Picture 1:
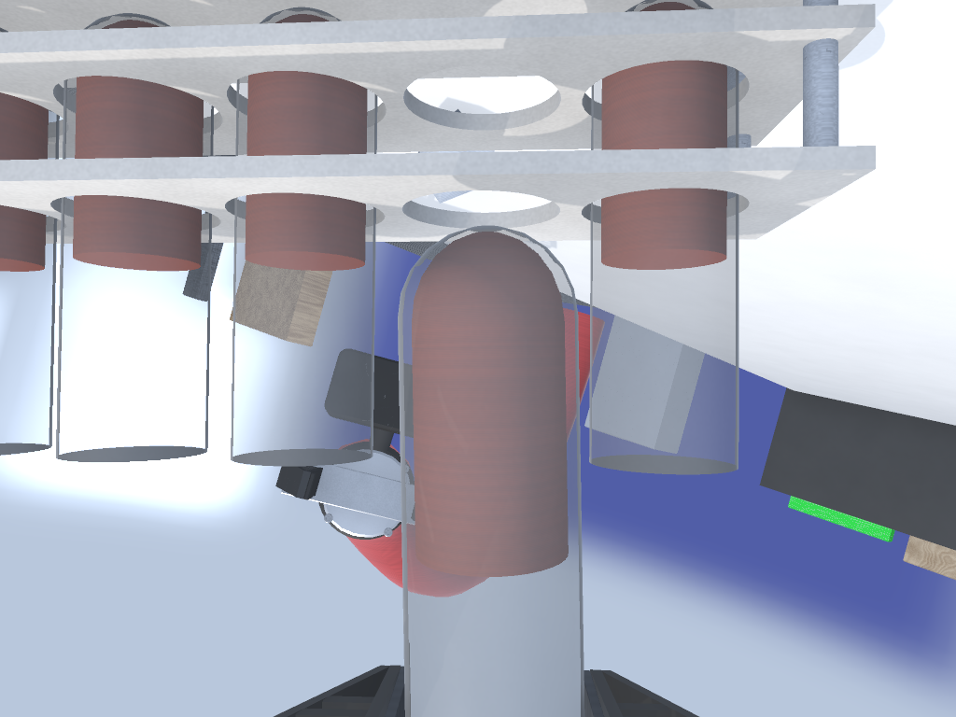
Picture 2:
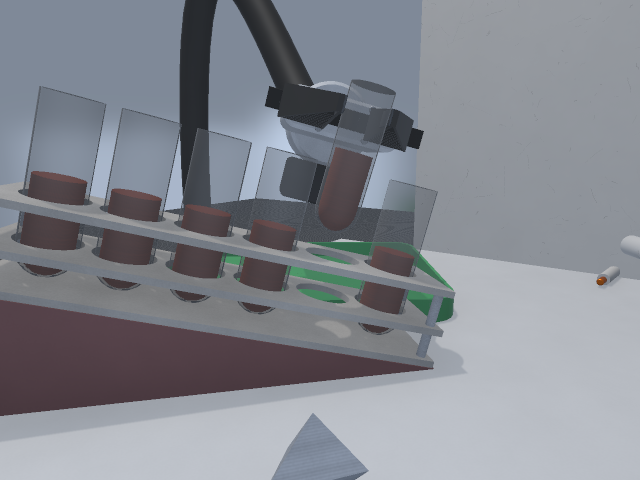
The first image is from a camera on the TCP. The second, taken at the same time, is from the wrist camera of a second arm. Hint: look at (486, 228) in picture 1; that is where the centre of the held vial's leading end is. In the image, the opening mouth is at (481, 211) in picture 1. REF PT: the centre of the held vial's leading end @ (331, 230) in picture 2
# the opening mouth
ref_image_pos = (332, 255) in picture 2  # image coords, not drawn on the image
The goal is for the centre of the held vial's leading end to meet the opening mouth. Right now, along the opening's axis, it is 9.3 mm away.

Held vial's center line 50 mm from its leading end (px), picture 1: (492, 566)
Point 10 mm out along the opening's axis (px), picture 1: (480, 264)
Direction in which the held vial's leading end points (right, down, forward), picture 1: [-0.02, -1.00, -0.01]
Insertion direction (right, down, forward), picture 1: [0.01, -1.00, 0.02]
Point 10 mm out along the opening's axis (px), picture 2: (337, 238)
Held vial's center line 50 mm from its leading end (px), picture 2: (355, 148)
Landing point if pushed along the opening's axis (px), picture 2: (327, 245)
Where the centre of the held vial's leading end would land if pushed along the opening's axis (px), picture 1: (486, 166)

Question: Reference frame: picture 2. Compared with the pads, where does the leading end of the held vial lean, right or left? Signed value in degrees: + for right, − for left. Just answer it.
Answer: -1.5

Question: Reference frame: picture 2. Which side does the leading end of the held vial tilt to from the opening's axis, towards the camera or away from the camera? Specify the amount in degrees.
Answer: Away, 1.3 deg

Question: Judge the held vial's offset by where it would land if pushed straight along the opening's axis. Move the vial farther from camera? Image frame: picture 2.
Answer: No

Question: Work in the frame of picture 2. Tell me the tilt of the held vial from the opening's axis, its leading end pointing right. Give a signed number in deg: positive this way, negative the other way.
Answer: -1.8

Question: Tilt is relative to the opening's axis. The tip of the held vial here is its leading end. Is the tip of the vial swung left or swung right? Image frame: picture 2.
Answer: It's swung left.
